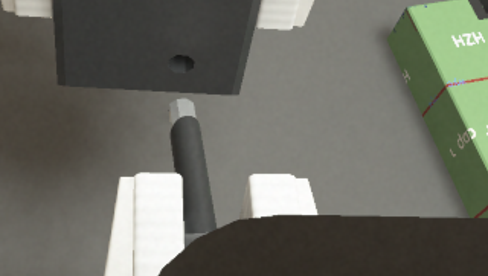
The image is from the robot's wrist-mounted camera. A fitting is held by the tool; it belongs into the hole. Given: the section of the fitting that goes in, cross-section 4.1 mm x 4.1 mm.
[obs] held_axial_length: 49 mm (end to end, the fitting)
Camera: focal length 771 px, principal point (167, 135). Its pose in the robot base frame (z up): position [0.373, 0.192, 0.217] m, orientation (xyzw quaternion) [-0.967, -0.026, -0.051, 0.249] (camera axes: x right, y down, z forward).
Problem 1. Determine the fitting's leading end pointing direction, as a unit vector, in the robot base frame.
[-0.12, 0.98, -0.13]
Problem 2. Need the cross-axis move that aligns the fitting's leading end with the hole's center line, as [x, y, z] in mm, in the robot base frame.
[-0.2, 0.3, 2.0]
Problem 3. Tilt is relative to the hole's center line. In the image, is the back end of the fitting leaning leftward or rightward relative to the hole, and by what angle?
Rightward, 7°
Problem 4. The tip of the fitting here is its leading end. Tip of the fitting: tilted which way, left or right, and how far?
7° to the left
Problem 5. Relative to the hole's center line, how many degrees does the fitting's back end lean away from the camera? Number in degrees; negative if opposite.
+1
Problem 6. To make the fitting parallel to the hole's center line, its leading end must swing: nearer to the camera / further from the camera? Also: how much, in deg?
1° further
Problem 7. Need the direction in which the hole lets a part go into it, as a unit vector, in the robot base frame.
[0.00, 0.99, -0.14]
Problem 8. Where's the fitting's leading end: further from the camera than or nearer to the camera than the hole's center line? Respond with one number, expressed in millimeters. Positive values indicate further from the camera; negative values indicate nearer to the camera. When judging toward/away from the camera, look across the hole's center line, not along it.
+2.1
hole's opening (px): (181, 64)
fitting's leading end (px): (181, 105)
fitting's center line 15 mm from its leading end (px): (192, 179)
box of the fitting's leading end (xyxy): [168, 98, 193, 113]
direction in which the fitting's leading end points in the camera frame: [-0.11, -0.81, 0.58]
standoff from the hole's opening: 7.7 mm
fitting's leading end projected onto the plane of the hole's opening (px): (180, 71)
